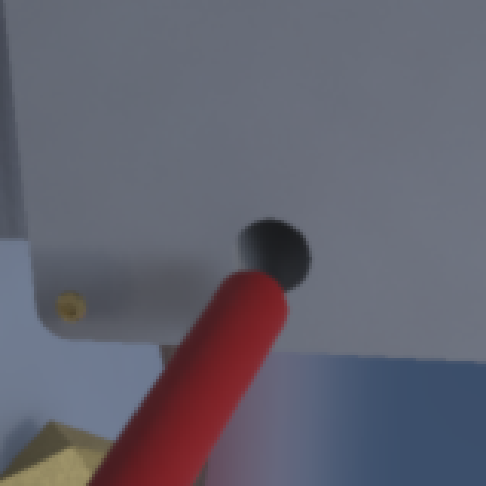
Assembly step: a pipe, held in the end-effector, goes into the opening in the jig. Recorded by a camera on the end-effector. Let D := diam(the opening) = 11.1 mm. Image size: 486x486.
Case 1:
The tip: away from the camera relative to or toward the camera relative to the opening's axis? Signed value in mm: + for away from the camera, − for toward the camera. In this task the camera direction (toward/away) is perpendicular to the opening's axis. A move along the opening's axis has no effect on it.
3.8
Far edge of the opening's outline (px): (260, 292)
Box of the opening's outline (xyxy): [233, 219, 310, 294]
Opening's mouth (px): (272, 257)
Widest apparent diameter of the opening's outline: 79 px
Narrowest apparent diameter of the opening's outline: 74 px
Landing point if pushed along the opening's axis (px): (260, 279)
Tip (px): (251, 306)
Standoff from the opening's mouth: 8.8 mm
